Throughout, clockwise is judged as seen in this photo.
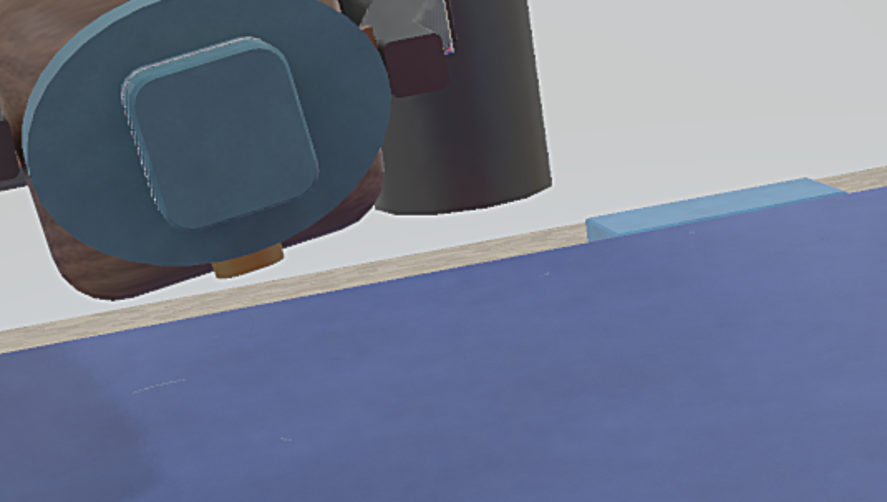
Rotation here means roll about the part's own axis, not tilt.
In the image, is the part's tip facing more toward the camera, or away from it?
toward
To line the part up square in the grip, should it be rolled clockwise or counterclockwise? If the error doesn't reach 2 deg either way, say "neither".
clockwise
